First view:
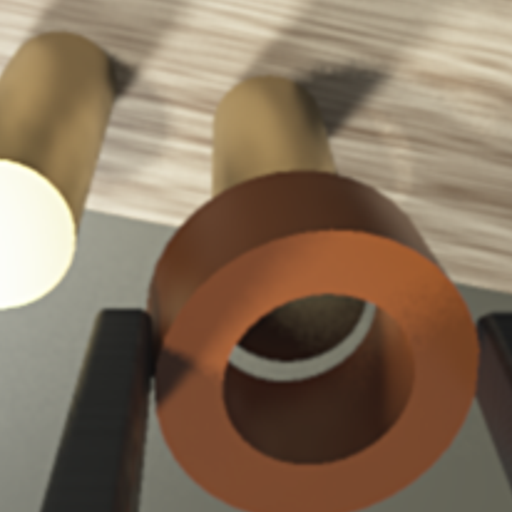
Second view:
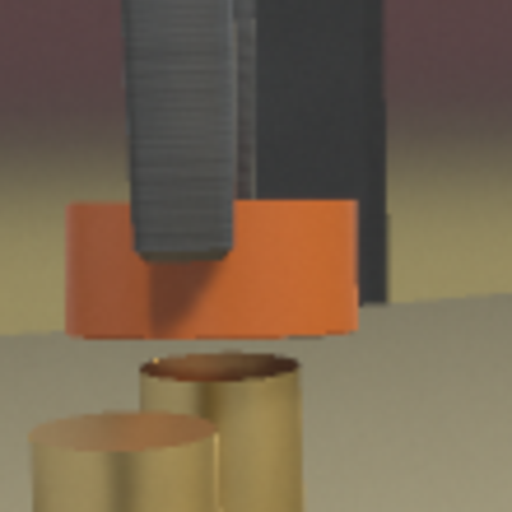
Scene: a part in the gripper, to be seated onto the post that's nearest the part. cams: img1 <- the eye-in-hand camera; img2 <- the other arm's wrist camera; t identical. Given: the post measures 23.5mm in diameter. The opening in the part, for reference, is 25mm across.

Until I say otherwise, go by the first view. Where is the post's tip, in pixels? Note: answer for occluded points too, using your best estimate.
(288, 293)
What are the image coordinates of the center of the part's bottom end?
(292, 304)
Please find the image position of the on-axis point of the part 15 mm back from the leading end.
(313, 364)
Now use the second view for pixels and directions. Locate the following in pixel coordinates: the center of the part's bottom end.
(212, 333)
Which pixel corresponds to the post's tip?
(219, 366)
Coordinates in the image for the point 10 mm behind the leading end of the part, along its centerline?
(210, 264)
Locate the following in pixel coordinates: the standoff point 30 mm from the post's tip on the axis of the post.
(213, 159)
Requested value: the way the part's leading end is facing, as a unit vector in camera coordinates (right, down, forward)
[0.02, 1.00, -0.06]
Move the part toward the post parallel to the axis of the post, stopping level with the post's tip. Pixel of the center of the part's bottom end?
(213, 366)
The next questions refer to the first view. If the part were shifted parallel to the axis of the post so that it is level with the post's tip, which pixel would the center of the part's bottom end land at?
(289, 287)
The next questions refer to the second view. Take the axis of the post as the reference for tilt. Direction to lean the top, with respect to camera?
Toward the camera.
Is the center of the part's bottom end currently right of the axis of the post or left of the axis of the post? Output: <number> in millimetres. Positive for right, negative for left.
-1
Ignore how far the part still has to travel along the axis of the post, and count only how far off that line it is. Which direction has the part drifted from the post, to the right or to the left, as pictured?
It has drifted to the left.
